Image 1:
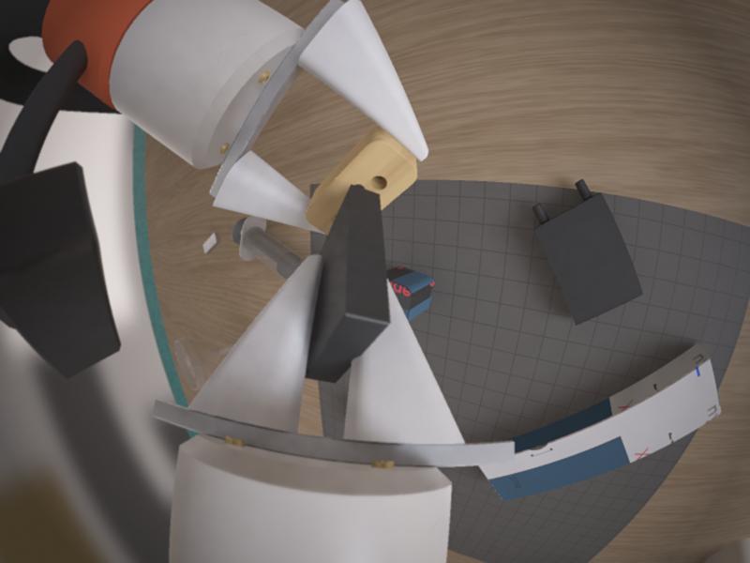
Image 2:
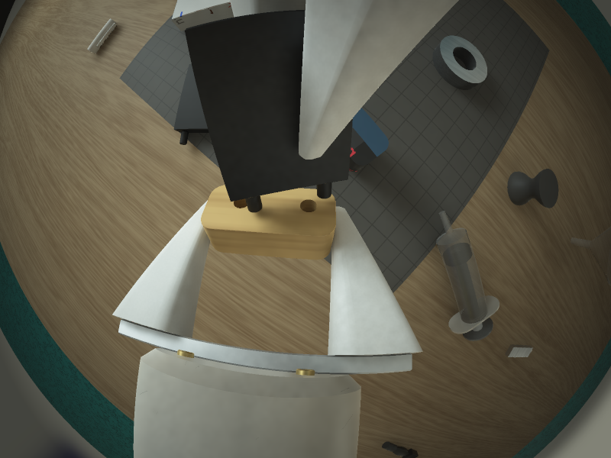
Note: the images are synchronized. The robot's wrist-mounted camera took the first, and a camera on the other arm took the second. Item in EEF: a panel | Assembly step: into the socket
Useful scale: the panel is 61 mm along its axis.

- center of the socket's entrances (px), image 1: [357, 202]
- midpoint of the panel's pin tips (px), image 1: [346, 214]
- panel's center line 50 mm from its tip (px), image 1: [340, 321]
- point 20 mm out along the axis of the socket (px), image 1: [350, 236]
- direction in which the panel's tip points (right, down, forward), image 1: [-0.04, -0.76, 0.65]
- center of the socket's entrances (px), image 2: [274, 203]
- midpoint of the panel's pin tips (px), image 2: [290, 201]
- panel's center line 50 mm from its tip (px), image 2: [274, 54]
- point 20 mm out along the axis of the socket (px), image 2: [270, 160]
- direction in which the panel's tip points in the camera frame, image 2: [0.04, 0.66, 0.75]
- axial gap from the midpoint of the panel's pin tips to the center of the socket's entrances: 2.4 mm
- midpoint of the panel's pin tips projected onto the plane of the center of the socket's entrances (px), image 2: [290, 206]
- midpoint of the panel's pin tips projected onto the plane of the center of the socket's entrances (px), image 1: [347, 210]
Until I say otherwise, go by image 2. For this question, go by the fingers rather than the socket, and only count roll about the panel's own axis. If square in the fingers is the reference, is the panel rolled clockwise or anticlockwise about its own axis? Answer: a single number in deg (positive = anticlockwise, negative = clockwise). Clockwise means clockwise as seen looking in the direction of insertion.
-24
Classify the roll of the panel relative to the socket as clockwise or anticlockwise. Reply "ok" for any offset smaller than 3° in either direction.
anticlockwise
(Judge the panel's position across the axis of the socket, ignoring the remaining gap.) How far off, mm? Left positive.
-5.7 mm
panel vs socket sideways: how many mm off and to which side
5.7 mm, right
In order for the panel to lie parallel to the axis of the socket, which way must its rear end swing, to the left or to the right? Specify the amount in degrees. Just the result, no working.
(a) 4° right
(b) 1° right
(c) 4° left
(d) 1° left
a
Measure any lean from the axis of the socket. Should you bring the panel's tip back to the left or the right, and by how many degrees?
The left, 4°
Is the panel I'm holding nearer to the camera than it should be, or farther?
It's nearer than it should be.
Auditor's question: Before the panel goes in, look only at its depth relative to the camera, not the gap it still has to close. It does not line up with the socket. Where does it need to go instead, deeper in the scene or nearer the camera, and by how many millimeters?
Deeper in the scene, 1.7 mm
